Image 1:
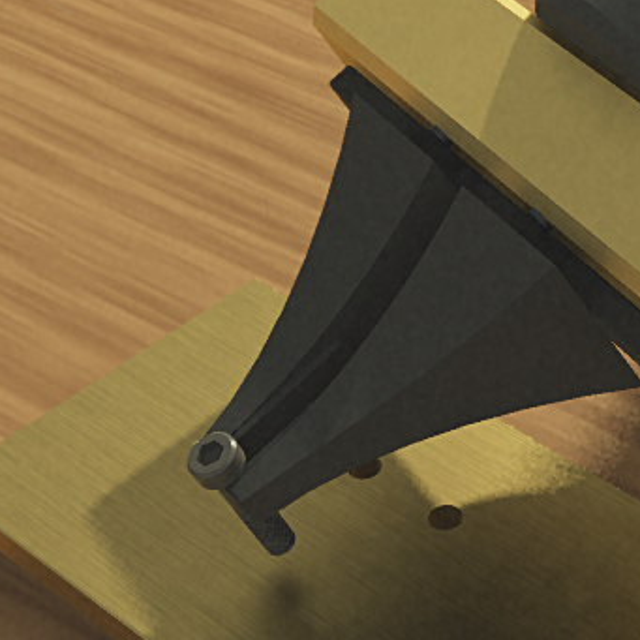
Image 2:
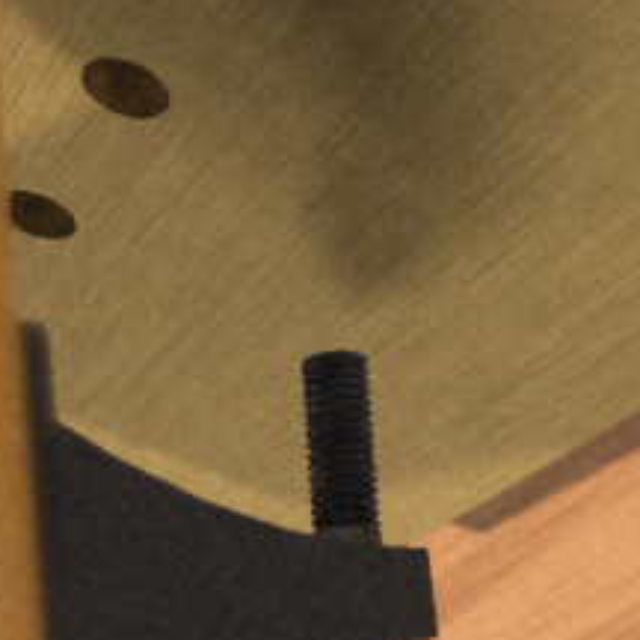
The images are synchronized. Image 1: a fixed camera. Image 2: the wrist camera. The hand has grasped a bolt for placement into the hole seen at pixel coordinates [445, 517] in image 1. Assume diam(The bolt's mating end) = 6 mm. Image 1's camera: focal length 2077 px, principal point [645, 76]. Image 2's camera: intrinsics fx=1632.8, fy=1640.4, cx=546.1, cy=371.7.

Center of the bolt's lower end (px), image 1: [281, 542]
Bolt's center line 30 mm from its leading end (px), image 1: [211, 454]
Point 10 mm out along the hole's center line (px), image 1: [441, 478]
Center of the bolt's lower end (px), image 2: [334, 360]
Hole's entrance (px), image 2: [125, 88]
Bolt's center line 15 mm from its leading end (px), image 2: [346, 530]
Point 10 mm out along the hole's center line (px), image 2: [86, 196]
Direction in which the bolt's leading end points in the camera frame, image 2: [-0.11, -0.95, 0.29]
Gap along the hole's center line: 5 mm
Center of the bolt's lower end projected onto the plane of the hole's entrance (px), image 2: [346, 314]
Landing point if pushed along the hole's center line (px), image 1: [284, 561]
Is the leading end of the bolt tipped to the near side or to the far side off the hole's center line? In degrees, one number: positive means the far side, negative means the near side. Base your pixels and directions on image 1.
10
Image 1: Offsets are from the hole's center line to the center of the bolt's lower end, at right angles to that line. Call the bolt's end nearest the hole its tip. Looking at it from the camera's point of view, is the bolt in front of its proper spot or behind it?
front
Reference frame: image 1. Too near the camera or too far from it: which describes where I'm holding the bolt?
Too near the camera.
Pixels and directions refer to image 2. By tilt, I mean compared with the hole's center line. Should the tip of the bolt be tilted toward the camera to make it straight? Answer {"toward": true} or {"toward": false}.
{"toward": false}
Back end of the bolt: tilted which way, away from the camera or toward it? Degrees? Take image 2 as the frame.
Away from the camera, 9°
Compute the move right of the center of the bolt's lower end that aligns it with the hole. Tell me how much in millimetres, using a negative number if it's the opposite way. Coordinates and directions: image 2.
-22
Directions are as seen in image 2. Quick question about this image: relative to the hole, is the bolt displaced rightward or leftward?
It's displaced rightward.
